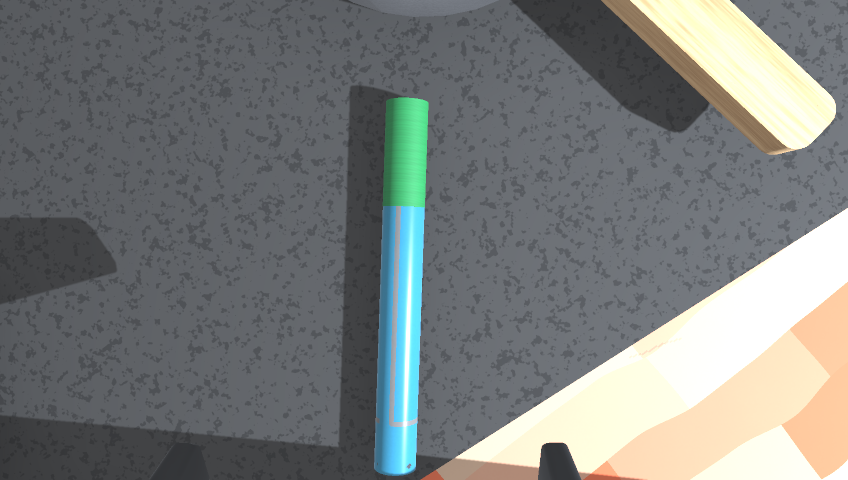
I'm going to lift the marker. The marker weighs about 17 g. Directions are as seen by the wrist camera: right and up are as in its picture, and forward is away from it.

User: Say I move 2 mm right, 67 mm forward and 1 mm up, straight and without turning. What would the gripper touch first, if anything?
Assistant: Nothing

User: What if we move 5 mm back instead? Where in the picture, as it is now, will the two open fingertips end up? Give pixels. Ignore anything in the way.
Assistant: (195, 470) and (544, 471)

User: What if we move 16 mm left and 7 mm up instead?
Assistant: (132, 429) and (465, 429)
